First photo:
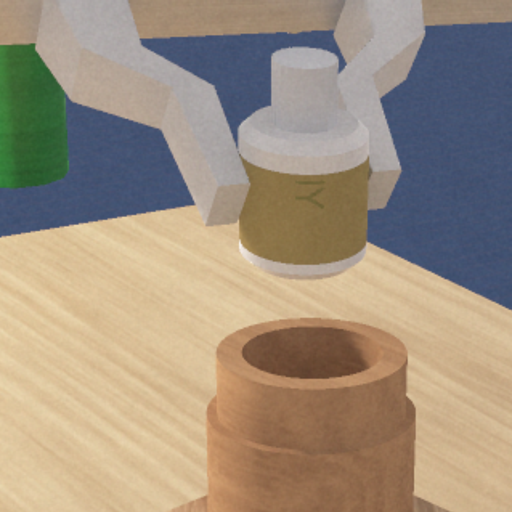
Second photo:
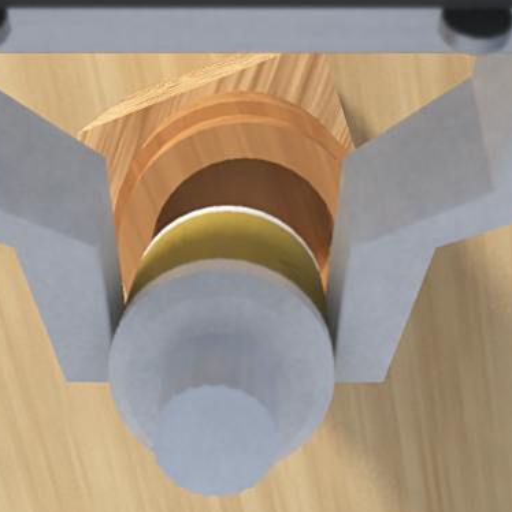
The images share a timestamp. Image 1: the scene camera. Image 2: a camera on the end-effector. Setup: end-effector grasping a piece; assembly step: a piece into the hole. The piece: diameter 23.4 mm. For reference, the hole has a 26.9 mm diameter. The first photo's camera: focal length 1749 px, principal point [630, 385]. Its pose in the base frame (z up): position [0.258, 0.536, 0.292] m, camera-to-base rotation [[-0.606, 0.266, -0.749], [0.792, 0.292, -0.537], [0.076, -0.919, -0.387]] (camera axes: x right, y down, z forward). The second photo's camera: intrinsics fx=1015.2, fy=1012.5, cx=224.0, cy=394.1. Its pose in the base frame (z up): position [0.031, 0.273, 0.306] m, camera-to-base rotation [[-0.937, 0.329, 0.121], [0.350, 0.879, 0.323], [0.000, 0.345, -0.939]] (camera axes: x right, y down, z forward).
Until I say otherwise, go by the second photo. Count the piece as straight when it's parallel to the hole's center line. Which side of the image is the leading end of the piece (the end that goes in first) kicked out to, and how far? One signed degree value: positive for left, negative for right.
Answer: -2°
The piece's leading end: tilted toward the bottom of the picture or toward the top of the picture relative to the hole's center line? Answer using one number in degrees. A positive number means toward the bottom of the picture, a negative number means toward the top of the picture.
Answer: -6
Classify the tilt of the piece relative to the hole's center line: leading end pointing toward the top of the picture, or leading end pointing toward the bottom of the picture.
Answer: up
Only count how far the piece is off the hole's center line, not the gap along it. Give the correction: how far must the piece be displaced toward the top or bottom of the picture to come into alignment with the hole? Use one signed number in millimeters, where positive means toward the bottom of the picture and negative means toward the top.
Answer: -1 mm
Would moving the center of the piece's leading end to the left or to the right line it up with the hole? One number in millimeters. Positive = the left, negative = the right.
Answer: -2
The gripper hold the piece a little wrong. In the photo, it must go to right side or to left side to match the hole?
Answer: Right side
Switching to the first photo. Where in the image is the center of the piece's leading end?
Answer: [303, 257]
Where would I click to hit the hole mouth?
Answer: [312, 351]
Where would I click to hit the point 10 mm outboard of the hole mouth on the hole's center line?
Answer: [313, 303]
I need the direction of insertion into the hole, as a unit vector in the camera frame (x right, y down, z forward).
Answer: [-0.08, 0.92, 0.39]
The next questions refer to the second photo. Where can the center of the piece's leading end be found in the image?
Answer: [229, 292]
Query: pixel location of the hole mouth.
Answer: [244, 252]
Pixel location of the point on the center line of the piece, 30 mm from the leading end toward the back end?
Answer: [218, 398]
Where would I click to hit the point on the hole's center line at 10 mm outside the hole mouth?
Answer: [246, 268]
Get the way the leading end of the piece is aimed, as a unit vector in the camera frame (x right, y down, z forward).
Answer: [0.04, -0.44, 0.90]
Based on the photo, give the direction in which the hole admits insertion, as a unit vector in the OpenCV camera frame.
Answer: [0.00, -0.35, 0.94]
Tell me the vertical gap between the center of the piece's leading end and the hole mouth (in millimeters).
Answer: 20 mm
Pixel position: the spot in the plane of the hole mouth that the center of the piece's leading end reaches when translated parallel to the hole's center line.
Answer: [228, 258]
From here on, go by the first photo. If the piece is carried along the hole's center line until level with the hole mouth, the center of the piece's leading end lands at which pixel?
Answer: [302, 354]
